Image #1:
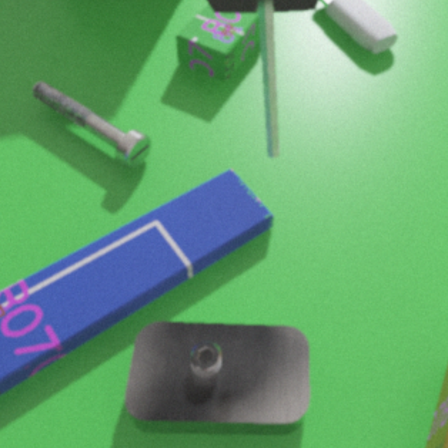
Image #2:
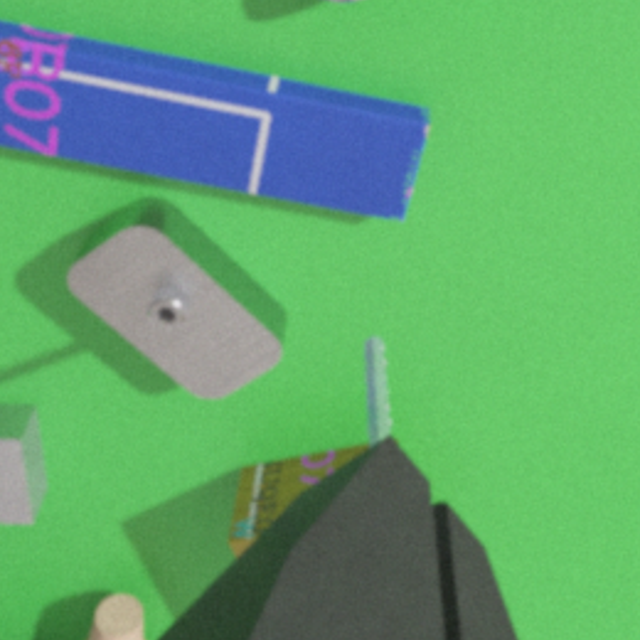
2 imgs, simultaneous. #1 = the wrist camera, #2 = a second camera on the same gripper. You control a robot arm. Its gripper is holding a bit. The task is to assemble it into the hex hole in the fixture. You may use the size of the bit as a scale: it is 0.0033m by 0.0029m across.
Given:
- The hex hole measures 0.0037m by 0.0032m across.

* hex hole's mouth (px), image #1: [205, 355]
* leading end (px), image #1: [273, 154]
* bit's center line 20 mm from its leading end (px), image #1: [270, 85]
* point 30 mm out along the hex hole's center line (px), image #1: [202, 295]
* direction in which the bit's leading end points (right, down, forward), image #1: [-0.01, 0.77, 0.64]
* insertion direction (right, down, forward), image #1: [-0.13, 0.64, 0.76]
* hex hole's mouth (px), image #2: [166, 315]
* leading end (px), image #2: [373, 344]
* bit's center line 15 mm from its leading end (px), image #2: [377, 399]
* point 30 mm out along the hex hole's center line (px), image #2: [125, 440]
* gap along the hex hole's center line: 24.7 mm
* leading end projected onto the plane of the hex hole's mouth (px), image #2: [378, 249]
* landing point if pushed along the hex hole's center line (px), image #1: [267, 212]

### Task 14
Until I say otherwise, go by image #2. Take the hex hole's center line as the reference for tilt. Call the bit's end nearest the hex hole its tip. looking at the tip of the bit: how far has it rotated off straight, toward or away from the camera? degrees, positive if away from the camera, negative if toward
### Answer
+12°

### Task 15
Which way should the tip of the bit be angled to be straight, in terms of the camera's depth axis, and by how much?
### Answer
Toward the camera, 12°

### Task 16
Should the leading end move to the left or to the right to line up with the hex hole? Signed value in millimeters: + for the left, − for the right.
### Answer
35.3

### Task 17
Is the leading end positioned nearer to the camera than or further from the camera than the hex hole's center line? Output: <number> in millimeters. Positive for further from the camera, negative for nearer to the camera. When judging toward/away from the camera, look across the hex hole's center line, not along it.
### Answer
-22.9

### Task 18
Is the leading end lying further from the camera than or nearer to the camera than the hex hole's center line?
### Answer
nearer

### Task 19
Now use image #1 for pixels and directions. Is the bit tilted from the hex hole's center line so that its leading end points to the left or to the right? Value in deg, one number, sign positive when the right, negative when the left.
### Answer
6

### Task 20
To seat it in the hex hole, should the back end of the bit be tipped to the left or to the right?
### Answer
right

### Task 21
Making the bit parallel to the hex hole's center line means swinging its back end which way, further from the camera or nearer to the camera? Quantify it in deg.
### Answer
10° nearer

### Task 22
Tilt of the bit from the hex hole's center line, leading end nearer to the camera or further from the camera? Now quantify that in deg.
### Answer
10° nearer
